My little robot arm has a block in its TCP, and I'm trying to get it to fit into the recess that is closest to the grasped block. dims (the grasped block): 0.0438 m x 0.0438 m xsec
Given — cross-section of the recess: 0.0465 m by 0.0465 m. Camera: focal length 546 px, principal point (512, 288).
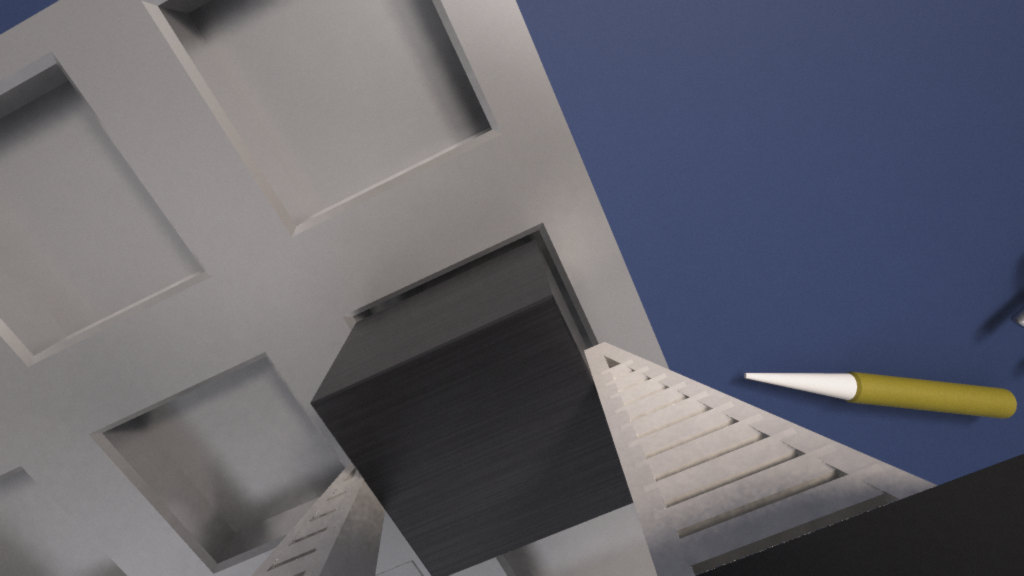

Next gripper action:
It's lined up and straight, so guide it straight in.
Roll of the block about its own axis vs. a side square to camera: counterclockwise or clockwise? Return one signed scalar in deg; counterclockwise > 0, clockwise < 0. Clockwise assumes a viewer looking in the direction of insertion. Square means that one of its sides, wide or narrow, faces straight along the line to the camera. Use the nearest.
26
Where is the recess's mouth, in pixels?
(489, 360)
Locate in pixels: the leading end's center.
(488, 361)
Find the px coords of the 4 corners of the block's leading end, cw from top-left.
(356, 321), (535, 238), (610, 398), (447, 466)
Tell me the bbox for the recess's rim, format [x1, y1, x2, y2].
[351, 231, 617, 470]
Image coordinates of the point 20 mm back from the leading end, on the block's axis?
(488, 409)
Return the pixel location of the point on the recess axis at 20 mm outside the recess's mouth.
(489, 407)
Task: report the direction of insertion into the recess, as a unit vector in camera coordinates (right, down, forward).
[-0.04, -0.34, 0.94]
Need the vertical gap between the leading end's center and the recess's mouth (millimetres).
1.5
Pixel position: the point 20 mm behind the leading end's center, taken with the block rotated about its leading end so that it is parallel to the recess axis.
(487, 409)
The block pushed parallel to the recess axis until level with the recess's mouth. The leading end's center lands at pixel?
(488, 358)
